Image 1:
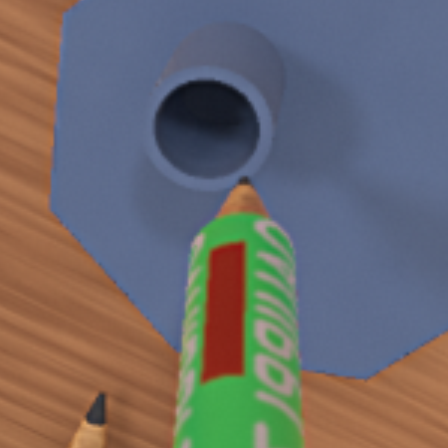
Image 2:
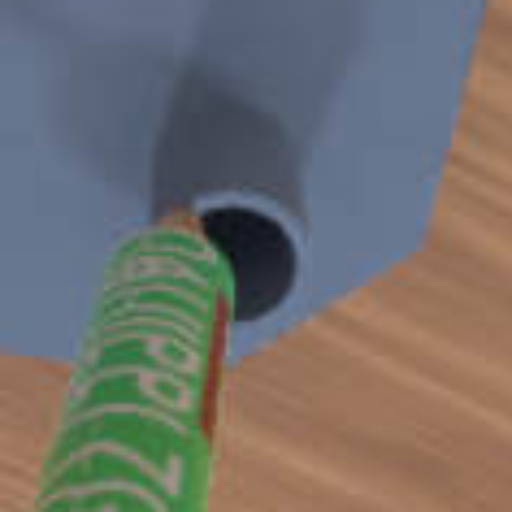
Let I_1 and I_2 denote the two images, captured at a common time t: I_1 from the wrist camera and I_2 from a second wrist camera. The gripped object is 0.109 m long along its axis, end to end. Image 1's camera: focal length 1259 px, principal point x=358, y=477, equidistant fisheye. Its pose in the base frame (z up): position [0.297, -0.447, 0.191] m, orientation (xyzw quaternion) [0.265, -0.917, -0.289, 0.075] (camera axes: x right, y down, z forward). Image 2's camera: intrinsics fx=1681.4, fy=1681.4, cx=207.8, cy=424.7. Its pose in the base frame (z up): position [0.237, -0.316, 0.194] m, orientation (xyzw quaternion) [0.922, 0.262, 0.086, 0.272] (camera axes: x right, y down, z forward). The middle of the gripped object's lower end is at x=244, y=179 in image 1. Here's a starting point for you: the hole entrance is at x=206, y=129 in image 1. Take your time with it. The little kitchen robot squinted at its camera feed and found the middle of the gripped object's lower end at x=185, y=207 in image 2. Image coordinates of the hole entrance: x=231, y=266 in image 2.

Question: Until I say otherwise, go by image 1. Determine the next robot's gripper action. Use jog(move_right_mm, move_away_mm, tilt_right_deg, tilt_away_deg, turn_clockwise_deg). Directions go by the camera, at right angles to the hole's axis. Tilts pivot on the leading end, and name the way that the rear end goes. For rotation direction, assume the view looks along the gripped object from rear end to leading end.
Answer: jog(-7.1, -5.3, -6, -3, 0)
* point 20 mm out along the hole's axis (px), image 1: x=186, y=182
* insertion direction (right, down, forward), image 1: [0.02, -0.57, 0.82]
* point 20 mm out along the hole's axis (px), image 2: x=236, y=359
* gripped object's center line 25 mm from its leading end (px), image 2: x=165, y=301
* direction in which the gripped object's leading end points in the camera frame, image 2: [0.07, -0.47, 0.88]
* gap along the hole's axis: 0.2 mm
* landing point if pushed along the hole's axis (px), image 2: x=185, y=206
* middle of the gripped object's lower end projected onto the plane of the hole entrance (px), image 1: x=244, y=179
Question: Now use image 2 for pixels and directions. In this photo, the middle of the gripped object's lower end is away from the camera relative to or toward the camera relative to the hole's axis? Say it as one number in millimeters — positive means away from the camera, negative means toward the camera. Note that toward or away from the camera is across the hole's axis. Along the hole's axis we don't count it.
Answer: -7.5
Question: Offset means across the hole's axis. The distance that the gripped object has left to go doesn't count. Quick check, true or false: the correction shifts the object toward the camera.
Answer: False
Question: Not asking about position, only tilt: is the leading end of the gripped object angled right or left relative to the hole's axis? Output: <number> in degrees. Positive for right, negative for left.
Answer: 5
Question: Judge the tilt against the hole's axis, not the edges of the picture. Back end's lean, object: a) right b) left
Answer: b
